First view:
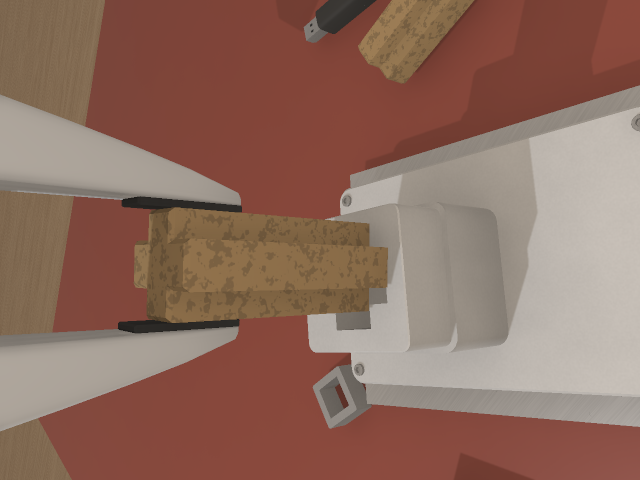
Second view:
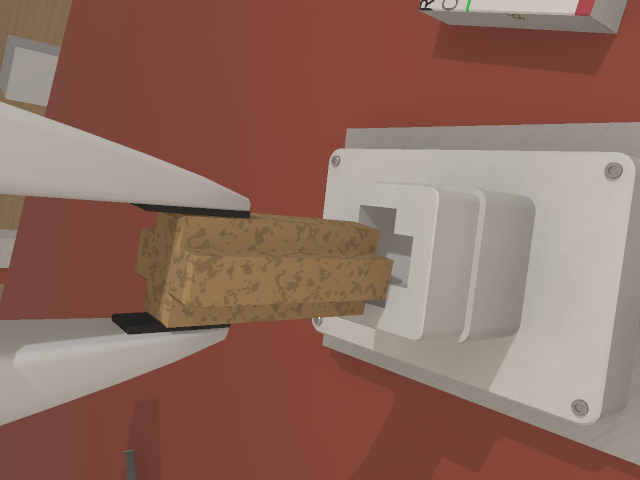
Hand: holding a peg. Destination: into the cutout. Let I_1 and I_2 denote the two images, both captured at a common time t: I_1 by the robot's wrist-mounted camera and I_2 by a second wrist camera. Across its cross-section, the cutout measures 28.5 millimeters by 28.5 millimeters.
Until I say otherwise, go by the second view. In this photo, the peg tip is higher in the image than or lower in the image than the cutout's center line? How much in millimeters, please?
3.7 mm lower
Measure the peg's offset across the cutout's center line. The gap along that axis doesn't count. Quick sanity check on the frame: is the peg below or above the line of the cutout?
Below
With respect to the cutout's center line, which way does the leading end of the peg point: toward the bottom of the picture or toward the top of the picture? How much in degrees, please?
0 deg
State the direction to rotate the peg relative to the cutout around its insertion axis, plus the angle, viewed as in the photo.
counterclockwise, 7°
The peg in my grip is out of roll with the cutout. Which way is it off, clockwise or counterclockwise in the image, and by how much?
Clockwise, by 7°.
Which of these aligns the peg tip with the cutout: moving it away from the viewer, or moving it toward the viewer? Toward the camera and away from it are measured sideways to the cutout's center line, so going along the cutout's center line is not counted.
toward
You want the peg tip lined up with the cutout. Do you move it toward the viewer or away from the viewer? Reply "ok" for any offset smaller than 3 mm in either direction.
toward
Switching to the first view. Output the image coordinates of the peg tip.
(357, 266)
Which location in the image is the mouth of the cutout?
(349, 282)
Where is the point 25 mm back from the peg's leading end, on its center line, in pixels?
(293, 266)
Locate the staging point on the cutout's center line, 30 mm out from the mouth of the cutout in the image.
(271, 283)
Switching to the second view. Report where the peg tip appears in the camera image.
(360, 267)
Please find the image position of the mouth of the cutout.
(372, 255)
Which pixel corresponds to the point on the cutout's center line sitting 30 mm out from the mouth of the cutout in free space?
(293, 252)
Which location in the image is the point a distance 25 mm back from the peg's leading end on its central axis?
(296, 266)
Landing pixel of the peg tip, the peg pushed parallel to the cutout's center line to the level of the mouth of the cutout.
(361, 267)
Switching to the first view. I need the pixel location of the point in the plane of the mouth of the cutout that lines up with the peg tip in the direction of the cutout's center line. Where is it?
(358, 266)
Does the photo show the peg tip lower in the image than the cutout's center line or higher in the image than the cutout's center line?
higher
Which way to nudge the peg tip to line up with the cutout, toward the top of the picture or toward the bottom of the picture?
down
